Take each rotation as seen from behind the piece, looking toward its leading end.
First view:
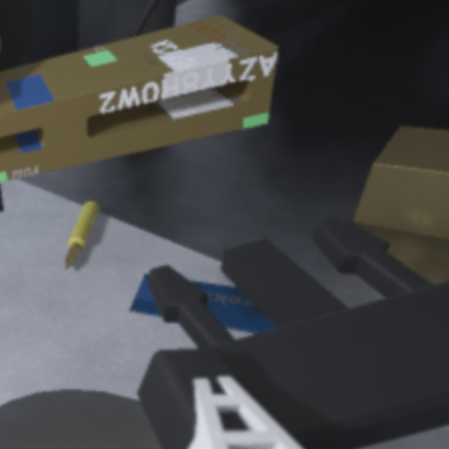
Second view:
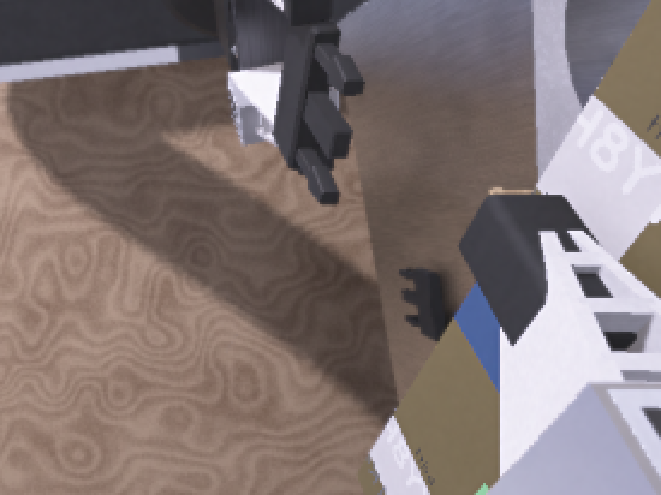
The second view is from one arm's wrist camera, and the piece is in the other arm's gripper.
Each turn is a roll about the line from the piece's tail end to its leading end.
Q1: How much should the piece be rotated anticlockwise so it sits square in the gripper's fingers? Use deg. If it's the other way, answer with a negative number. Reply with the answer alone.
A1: -13.0
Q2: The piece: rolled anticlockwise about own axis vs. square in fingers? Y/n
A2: Yes
